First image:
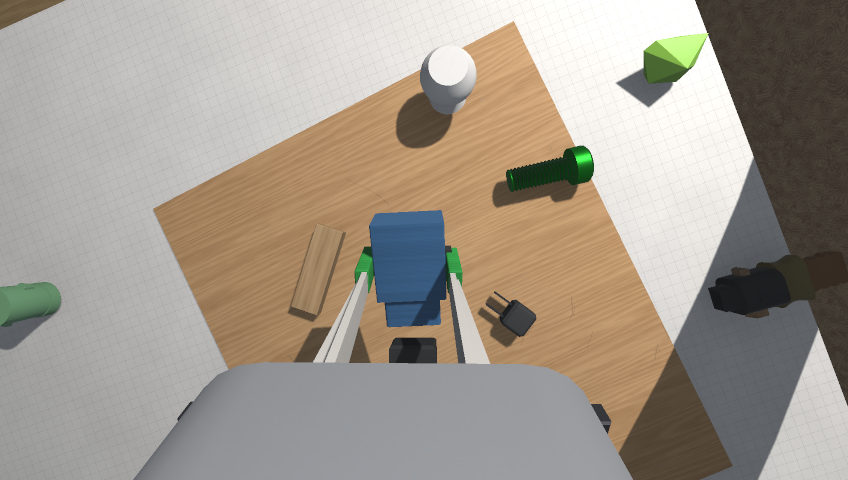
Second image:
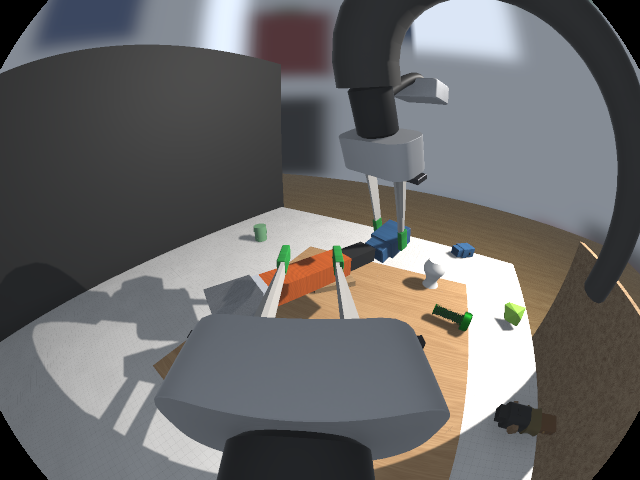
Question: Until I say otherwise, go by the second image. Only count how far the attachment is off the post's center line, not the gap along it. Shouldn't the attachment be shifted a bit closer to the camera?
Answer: Yes
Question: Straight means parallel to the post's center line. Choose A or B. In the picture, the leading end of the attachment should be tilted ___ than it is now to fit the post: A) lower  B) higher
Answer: B
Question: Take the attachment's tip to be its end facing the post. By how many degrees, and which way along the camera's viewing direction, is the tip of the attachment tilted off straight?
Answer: 10.9° away from the camera
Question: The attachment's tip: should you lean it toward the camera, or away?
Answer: toward
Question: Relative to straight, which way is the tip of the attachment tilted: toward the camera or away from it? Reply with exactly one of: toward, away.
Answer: away
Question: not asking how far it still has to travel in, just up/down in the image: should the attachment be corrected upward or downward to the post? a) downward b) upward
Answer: b
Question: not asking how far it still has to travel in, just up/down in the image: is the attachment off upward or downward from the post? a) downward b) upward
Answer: a
